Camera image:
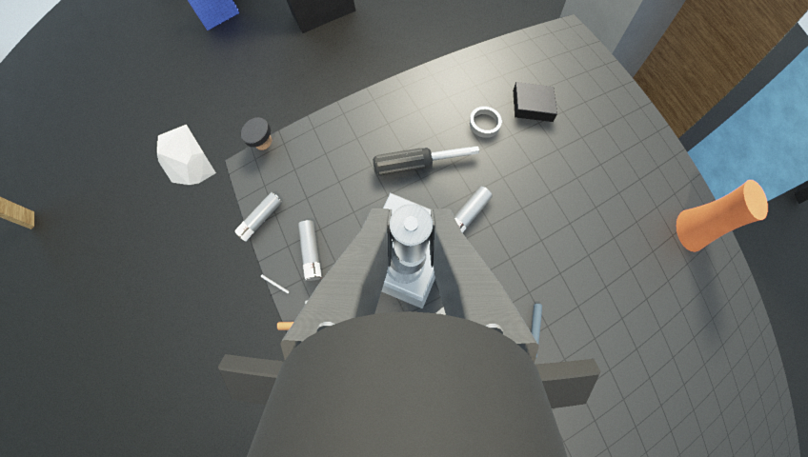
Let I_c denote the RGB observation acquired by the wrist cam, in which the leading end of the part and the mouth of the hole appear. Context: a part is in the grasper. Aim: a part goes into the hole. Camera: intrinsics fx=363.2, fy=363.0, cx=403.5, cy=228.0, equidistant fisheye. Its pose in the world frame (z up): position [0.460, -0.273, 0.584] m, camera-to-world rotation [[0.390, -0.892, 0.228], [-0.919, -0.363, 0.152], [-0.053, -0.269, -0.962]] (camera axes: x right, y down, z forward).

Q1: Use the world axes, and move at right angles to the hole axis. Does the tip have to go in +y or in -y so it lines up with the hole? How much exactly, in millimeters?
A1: +y, 1.7 mm
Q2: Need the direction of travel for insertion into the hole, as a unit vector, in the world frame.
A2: [0.00, 0.08, -1.00]
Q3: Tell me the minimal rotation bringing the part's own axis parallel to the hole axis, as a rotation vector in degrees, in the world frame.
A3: [2, 1, 0]
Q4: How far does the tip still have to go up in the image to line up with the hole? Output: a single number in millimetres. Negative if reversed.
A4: -0.6
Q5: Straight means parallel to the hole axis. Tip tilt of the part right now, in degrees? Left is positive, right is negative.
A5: -2°
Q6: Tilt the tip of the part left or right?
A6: Left
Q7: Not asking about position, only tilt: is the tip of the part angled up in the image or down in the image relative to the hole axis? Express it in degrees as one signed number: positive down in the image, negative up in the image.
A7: 0
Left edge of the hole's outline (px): [390, 255]
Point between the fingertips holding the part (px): [411, 228]
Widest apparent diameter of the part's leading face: 31 px
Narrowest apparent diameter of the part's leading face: 30 px
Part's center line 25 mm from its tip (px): [410, 243]
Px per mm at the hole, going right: 1.6
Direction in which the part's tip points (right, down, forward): [0.02, 0.24, 0.97]
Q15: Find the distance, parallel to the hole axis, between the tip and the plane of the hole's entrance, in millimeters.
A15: Hard to tell from nearly end-on: roughly 0 to 15 mm. A side view would settle it.
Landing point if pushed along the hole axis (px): [410, 254]
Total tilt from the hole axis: 2 deg
